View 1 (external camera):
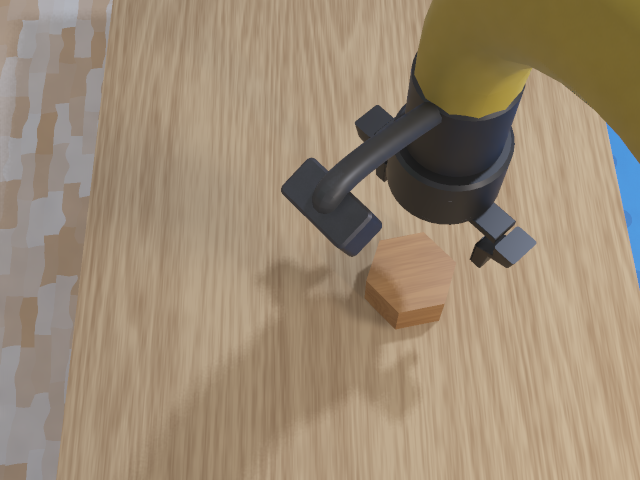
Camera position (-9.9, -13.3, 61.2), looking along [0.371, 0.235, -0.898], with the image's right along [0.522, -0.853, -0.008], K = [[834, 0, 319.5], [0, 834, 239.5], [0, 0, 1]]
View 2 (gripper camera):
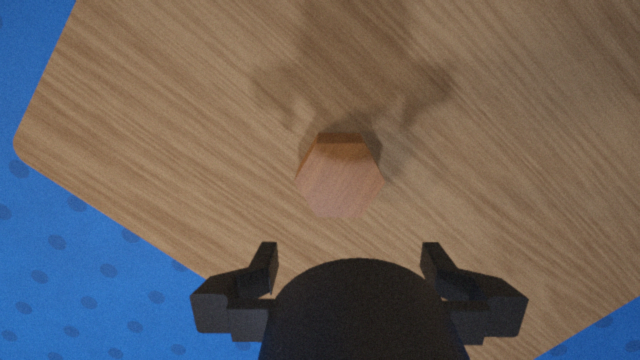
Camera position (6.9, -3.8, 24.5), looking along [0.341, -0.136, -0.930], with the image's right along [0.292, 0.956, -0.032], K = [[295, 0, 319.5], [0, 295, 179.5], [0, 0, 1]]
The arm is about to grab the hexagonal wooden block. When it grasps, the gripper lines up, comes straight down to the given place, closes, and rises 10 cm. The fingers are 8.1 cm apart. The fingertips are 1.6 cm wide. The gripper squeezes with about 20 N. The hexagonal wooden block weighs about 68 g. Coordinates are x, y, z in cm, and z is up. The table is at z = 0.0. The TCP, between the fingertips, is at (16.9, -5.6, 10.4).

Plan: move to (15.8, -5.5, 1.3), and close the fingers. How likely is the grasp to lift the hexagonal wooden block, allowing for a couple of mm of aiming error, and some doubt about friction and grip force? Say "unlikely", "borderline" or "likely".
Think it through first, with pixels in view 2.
Open fingertips: (292, 179) and (389, 178)
Their height above the table: 1.3 cm
Way in: clear.
The fingers overlap it by 2.2 cm from their tips.
Width at the pads: 6.9 cm
Once gripped, the pads press on it head-on.
Weight: about 68 g
Center of mass: (338, 174), 0.5 cm horizontally from the middle of where it's gripped
The pads can hold that.
Answer: likely
